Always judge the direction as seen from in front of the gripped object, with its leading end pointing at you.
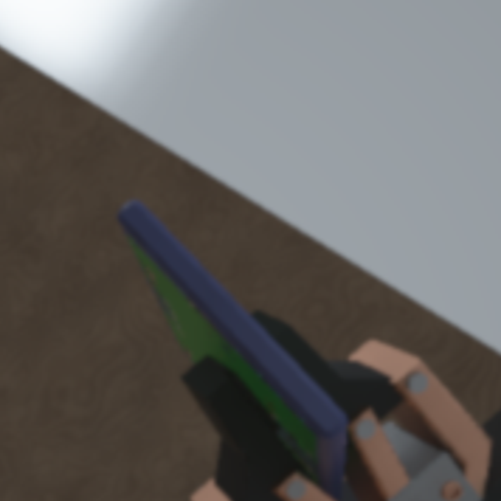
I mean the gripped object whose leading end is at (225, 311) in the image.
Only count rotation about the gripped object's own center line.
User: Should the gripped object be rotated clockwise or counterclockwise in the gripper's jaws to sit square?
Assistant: Counterclockwise
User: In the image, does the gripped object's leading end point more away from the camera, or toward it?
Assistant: Toward
